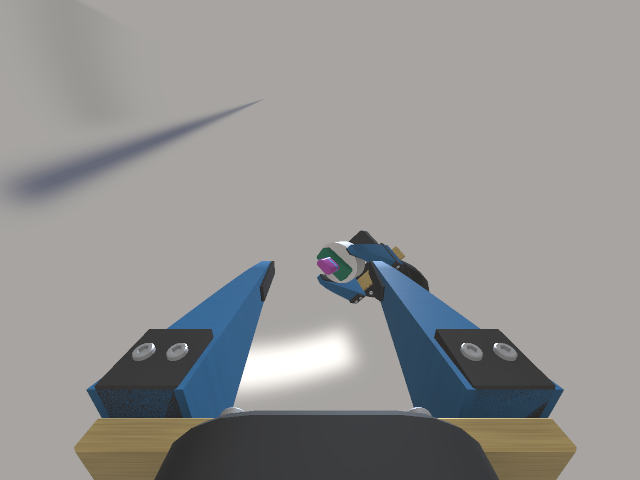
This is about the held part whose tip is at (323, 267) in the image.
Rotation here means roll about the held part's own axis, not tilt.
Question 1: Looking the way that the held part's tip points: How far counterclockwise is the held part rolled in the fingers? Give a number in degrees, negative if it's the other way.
-7
